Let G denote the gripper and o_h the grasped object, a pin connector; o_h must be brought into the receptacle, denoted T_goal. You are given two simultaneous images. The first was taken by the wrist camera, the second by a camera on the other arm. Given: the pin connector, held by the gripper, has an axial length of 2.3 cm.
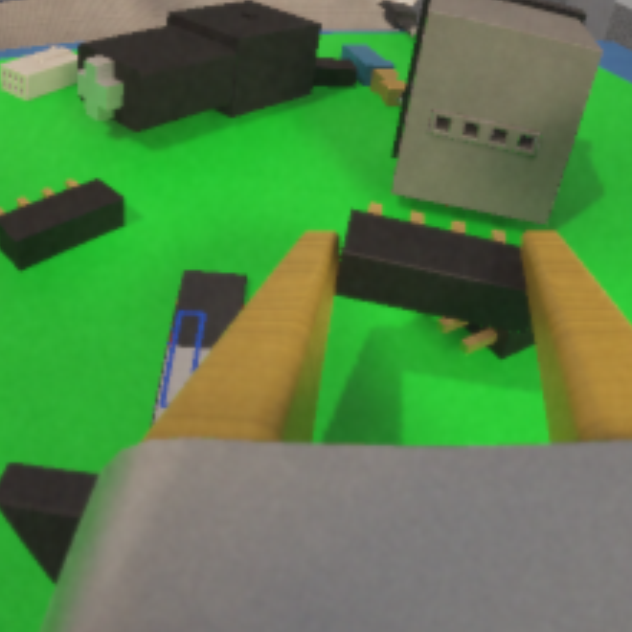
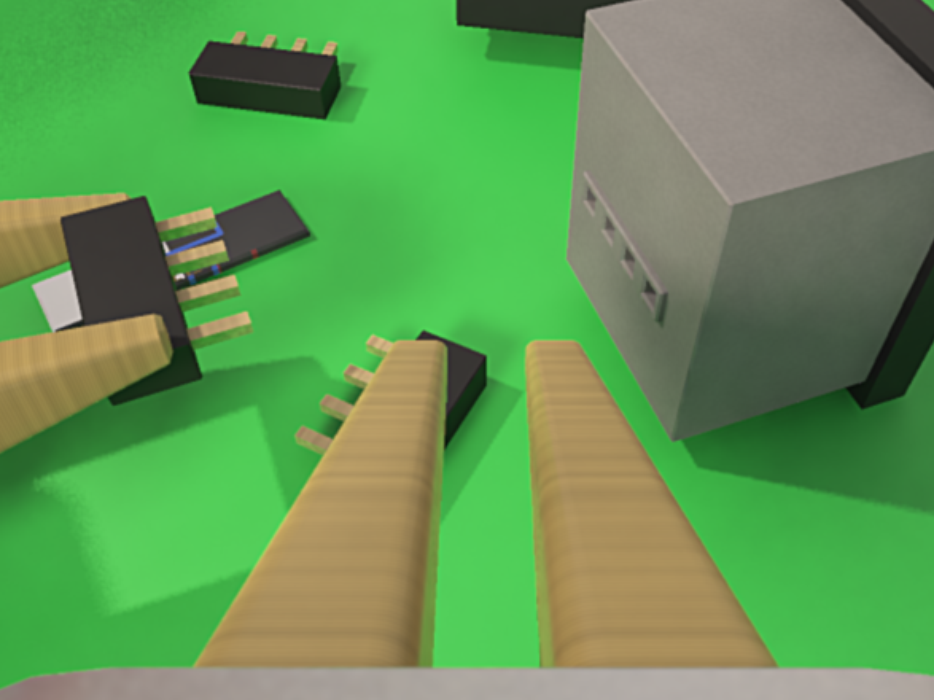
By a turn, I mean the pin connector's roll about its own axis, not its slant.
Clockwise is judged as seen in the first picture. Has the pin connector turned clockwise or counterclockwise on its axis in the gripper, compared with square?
clockwise

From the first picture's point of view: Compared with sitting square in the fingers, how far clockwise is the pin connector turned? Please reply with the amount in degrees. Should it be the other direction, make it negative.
14

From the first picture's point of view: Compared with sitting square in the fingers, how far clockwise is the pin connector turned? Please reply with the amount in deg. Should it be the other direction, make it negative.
14

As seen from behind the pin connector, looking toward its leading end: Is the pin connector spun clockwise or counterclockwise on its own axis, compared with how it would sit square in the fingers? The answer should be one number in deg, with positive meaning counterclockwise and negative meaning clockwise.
-14
